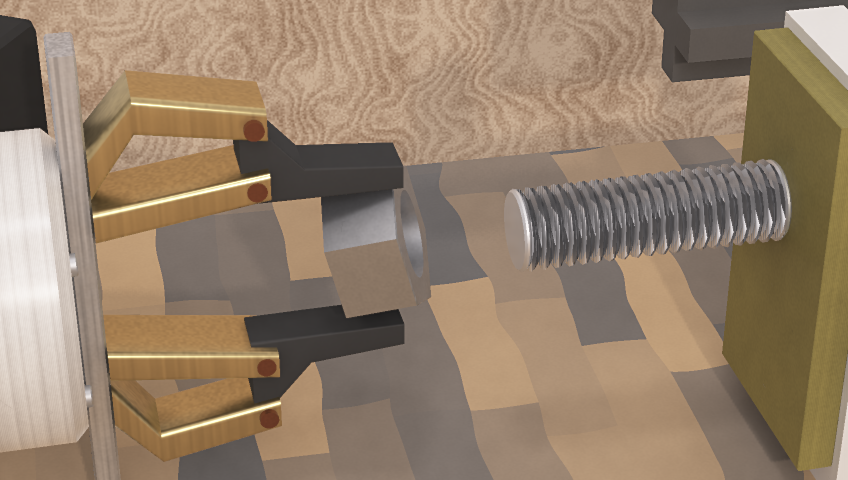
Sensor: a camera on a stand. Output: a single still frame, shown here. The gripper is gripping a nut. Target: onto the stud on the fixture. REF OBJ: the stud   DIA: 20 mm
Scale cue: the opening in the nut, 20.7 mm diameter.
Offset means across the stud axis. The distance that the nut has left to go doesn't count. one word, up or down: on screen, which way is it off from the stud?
up
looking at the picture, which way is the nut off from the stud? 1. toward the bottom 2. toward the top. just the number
2
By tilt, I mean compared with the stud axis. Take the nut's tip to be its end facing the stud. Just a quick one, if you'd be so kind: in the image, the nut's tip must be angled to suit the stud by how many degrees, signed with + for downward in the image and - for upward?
+4°
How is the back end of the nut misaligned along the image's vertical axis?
Tilted down
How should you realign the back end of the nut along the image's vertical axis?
Tilt it up
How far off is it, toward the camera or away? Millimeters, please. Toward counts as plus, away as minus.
-5.1 mm
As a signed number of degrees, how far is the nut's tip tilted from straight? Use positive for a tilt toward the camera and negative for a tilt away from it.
+22°
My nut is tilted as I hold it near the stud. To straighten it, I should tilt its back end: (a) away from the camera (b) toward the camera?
b
